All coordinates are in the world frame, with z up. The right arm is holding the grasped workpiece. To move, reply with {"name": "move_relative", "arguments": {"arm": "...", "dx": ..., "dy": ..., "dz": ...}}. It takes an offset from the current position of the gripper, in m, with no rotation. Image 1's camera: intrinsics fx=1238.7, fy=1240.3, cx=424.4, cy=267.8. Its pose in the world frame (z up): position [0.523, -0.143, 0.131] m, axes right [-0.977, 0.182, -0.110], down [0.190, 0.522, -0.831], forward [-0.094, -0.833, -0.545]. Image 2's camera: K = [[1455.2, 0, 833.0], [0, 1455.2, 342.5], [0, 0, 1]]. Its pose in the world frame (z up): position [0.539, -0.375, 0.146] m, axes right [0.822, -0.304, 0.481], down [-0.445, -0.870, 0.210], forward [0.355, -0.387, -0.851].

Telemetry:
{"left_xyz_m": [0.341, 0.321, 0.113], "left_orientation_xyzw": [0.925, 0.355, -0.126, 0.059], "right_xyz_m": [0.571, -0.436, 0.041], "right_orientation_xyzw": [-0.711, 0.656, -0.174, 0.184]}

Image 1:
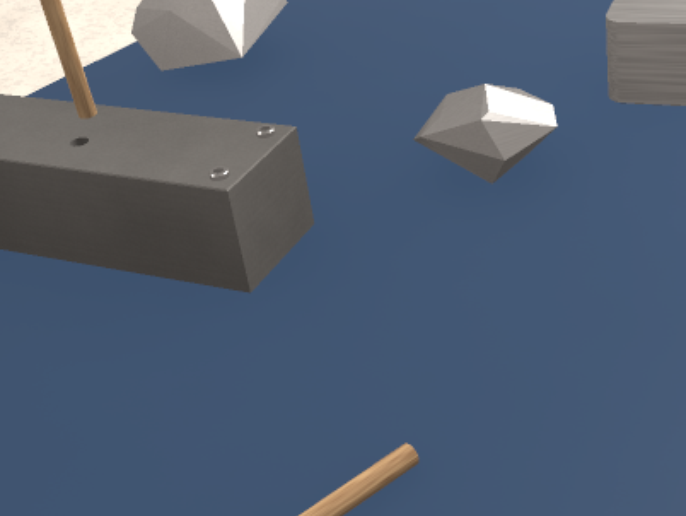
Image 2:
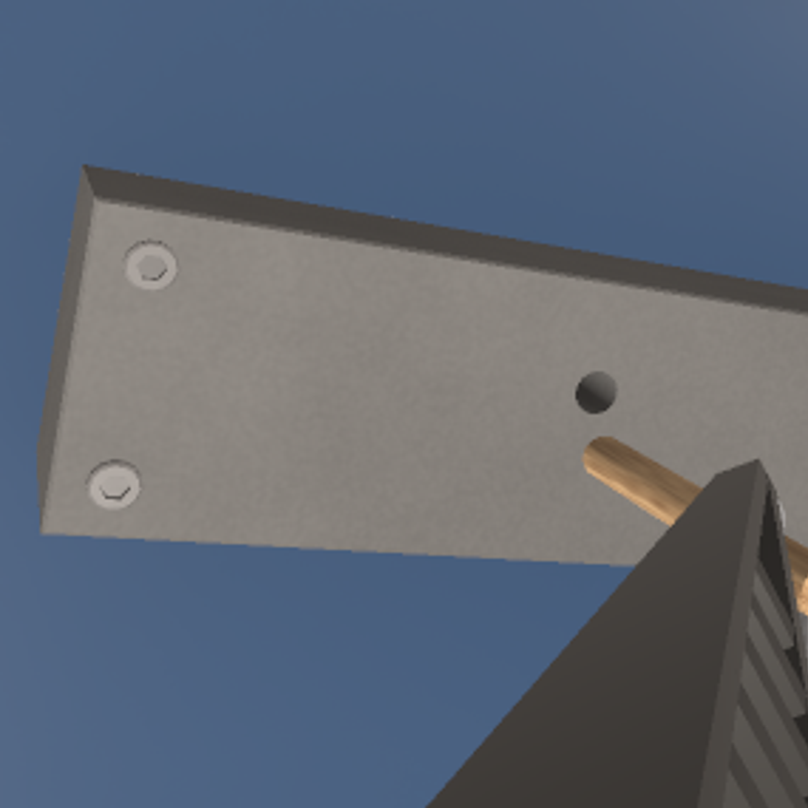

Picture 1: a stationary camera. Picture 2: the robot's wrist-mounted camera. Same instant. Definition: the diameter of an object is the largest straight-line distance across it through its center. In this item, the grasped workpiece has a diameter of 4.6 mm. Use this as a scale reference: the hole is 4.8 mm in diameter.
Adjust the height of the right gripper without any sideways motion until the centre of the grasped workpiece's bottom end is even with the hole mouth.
{"name": "move_relative", "arguments": {"arm": "right", "dx": 0.000, "dy": 0.000, "dz": -0.005}}

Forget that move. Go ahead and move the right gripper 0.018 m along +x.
{"name": "move_relative", "arguments": {"arm": "right", "dx": 0.018, "dy": 0.000, "dz": 0.000}}
